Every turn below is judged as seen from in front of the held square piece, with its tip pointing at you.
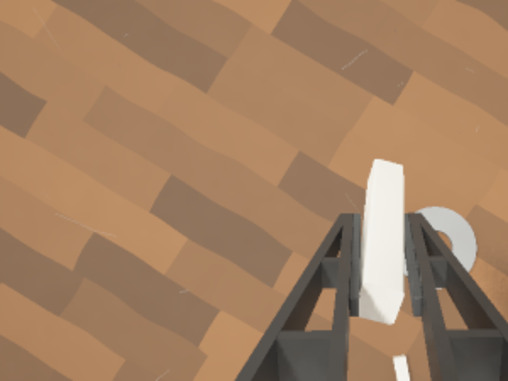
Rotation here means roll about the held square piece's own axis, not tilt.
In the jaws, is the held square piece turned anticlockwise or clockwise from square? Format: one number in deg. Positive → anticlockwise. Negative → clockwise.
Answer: 15.5
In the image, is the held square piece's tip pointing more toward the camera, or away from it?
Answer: Away
